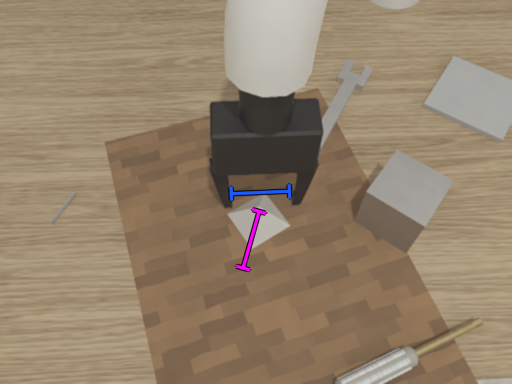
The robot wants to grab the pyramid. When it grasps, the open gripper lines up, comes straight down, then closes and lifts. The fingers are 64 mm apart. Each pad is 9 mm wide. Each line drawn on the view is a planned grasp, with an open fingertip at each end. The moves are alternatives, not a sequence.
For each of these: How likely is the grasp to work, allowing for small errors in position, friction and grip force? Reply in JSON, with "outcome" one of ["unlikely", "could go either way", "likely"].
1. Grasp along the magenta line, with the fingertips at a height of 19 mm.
{"outcome": "unlikely"}
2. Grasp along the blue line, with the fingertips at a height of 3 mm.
{"outcome": "unlikely"}
